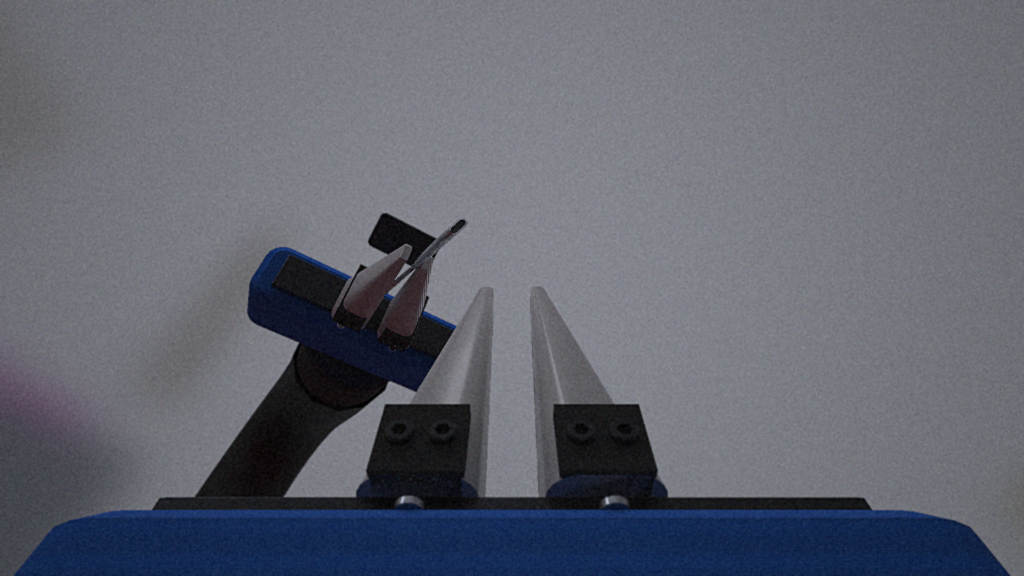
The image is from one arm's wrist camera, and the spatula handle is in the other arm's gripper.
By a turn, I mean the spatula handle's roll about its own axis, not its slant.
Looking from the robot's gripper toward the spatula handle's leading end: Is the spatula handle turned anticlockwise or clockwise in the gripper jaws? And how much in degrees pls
Anticlockwise, 23 deg
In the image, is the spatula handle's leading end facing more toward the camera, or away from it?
Toward
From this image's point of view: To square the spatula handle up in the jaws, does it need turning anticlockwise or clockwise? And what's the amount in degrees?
Anticlockwise, 23 deg
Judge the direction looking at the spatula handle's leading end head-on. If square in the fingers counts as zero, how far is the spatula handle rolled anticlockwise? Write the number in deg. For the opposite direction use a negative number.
-23
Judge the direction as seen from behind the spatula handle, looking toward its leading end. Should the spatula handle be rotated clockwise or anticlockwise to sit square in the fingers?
Clockwise
